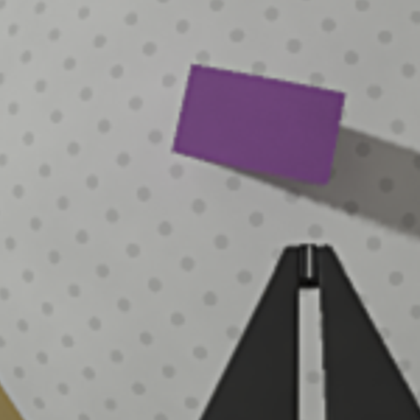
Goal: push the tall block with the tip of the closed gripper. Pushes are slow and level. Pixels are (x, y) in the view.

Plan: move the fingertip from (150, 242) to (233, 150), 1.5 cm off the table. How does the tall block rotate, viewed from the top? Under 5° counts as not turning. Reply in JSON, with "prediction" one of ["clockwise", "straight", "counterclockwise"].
{"prediction": "clockwise"}
